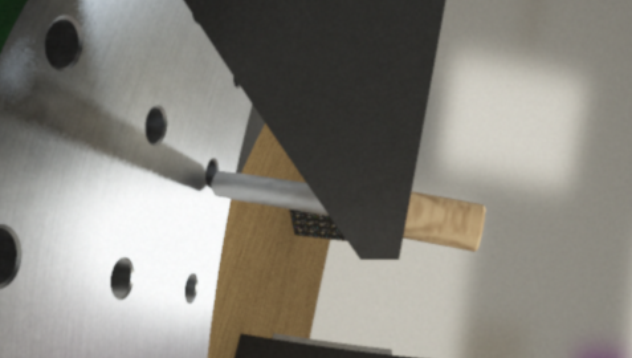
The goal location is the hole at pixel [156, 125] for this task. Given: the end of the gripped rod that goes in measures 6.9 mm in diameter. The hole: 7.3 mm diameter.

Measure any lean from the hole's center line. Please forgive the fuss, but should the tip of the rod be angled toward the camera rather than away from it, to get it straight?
Yes

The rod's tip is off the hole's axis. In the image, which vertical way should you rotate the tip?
Down

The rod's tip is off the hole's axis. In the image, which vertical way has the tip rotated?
Up

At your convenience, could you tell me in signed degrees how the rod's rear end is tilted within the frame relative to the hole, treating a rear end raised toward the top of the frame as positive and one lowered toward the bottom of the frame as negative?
-3°

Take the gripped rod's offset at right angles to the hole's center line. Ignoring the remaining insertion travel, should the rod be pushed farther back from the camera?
No.

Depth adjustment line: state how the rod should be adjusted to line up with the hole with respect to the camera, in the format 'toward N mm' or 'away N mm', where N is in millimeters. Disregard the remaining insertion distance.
toward 28 mm

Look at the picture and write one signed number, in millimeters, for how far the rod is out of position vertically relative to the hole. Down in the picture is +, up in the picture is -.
+12 mm
